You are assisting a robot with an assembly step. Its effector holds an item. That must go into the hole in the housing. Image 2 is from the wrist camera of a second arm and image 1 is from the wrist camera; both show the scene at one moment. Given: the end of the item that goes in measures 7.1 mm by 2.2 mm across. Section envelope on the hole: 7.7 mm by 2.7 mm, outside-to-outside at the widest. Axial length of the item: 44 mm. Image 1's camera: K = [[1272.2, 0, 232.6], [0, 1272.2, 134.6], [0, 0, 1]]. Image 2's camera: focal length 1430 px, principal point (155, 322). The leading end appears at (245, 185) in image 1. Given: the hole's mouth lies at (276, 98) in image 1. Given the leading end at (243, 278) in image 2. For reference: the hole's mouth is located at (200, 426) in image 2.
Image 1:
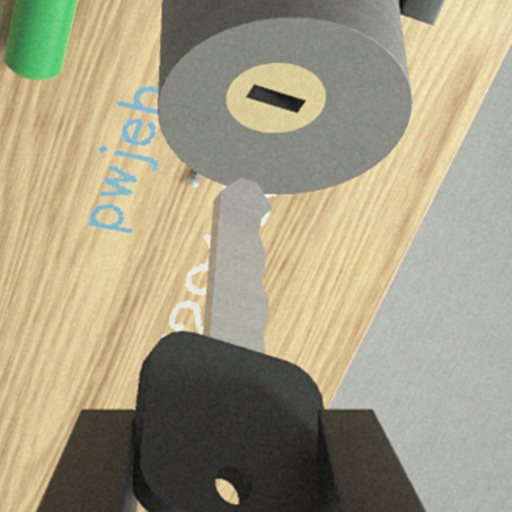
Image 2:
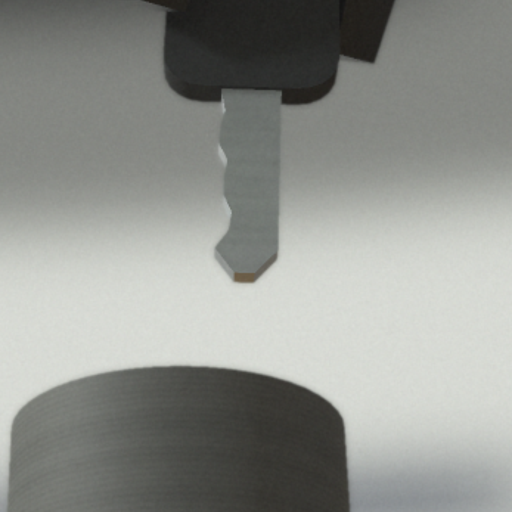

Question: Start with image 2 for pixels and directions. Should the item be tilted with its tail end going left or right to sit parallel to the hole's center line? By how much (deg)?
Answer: Left, 3 degrees
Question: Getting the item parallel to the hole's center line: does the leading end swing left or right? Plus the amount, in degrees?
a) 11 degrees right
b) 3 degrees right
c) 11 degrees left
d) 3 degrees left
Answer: b
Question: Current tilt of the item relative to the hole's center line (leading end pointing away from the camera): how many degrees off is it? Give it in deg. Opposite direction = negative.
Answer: -2
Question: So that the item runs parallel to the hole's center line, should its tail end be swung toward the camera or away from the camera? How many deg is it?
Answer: Toward, 2 degrees
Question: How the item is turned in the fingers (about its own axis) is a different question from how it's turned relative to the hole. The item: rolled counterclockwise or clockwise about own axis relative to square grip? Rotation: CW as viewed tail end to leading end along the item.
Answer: Clockwise
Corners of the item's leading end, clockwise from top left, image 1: (241, 177), (257, 183), (249, 193), (233, 187)
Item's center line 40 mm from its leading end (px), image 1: (227, 489)
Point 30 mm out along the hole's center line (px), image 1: (284, 283)
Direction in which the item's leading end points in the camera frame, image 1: [0.05, -0.73, 0.68]
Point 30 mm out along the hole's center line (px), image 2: (196, 174)
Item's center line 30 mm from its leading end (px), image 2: (250, 53)
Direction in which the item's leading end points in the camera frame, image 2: [-0.06, 0.88, -0.47]
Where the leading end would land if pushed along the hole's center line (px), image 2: (248, 426)
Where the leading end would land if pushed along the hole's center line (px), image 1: (243, 87)
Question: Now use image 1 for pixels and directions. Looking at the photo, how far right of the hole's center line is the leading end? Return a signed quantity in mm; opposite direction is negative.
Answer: -4.2
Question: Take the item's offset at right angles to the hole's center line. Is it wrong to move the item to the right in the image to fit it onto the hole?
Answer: No
